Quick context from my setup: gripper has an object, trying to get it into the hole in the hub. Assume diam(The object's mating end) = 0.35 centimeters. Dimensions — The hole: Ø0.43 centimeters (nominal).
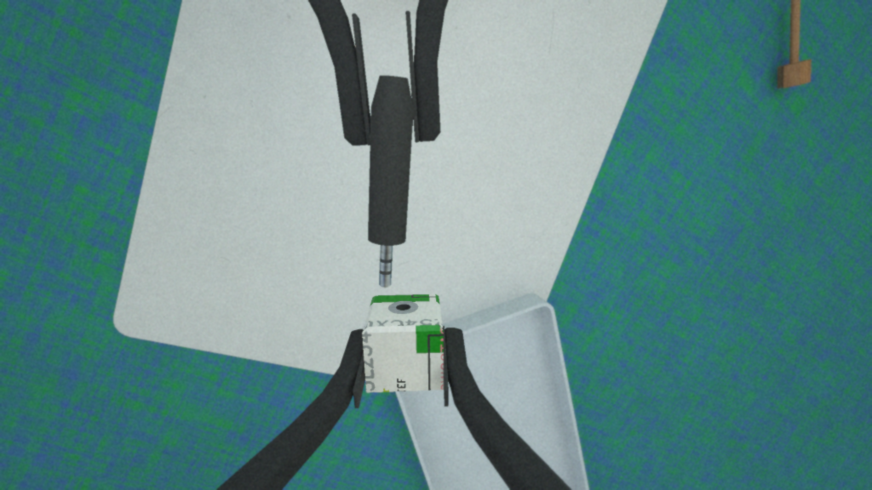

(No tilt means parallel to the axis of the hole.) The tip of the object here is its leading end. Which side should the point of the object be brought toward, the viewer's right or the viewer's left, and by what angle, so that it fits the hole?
The viewer's right, 5°

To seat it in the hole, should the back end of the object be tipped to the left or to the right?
left

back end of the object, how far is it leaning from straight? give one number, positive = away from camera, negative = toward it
-4°

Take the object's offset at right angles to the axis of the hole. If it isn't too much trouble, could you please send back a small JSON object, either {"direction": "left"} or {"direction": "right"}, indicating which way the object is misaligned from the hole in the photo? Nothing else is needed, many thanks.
{"direction": "left"}

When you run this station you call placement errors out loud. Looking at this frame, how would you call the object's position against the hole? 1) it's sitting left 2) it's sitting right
1

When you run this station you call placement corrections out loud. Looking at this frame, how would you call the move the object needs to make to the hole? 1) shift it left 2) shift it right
2

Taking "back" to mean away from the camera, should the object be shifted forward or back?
forward

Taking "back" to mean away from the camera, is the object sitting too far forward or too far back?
too far back

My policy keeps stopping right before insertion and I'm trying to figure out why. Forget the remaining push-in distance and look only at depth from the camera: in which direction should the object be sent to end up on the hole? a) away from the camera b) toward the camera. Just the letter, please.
b
